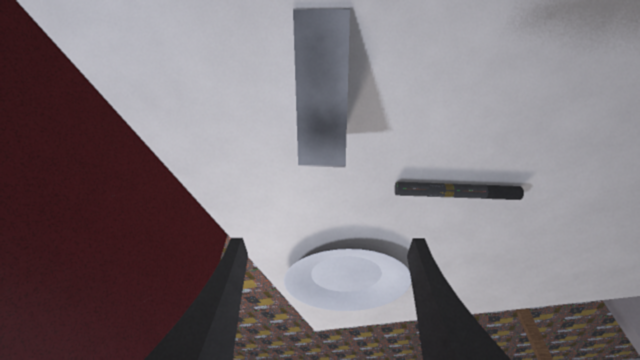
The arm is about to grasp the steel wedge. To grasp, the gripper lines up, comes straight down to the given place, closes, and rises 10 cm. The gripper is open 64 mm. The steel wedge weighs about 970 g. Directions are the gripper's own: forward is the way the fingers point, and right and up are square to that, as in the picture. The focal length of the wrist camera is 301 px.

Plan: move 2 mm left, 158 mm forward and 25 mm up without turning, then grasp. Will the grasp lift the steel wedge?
No.
